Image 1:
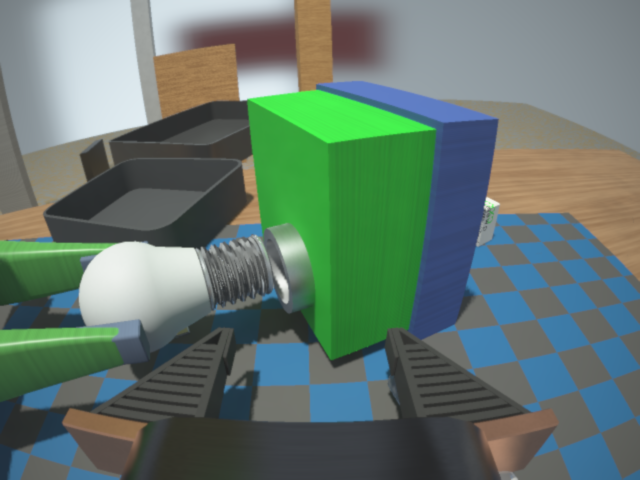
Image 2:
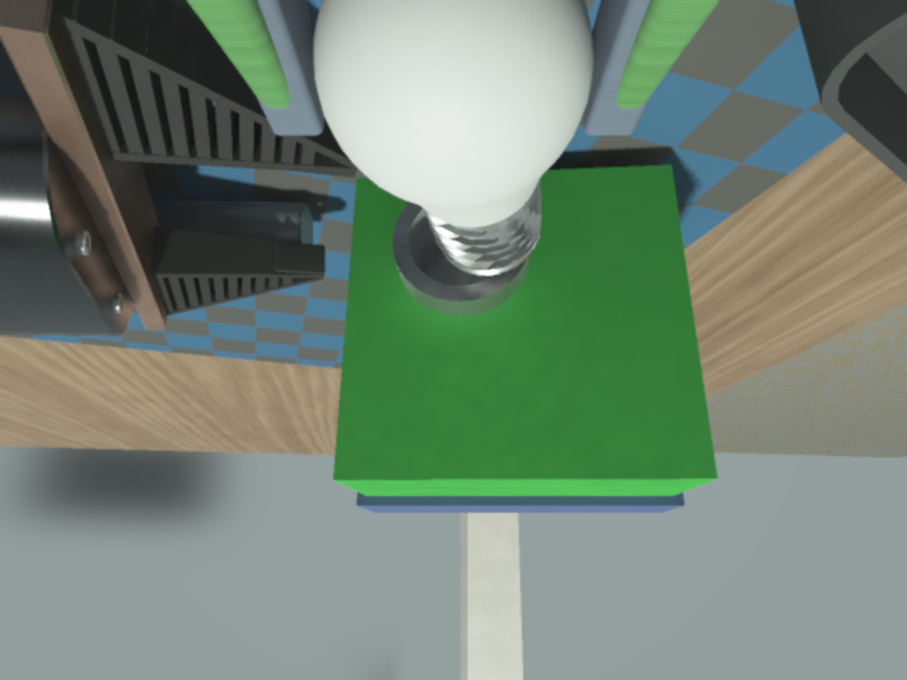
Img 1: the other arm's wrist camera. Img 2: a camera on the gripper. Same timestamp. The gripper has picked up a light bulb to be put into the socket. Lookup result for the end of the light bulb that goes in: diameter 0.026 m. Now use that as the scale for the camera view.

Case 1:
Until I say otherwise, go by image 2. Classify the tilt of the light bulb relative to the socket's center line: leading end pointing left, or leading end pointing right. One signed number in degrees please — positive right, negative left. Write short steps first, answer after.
Leading end at (488, 229)
50 mm back along its center line: (457, 86)
If it were straight, that would be at (482, 69)
The difference has a component of 26.3 px left
At about 6.13 px/mm, that's 26.3 / 6.13 = 4.3 mm
Its back end leans asin(4.3 / 50) = 5° that way, so its leading end points right
Answer: 5

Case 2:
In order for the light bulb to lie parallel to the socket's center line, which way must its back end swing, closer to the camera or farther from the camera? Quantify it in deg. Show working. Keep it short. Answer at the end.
If it were straight, the light bulb would be seen about 31° from end-on
It's seen about 28° from end-on
Its back end leans 31 - 28 = 3° closer to the camera, so its leading end points farther from the camera
Answer: farther, 3°

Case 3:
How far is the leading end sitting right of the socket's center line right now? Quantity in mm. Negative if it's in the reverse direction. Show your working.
Leading end at (488, 229), socket at (460, 237)
Gap along the axis ≈ 3.8 mm
Pushed straight in, it lands at (488, 237)
Its miss has a component of 27.9 px right
Scale that way ≈ 4.0 px/mm
Offset = 27.9 / 4.0 = 7.0 mm
Answer: 7.0
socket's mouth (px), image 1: (276, 271)
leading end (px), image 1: (262, 264)
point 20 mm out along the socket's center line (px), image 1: (228, 284)
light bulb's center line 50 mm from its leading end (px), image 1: (142, 296)
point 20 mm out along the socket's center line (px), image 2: (454, 191)
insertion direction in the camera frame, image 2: [0.08, 0.35, 0.93]
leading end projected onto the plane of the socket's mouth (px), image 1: (271, 261)
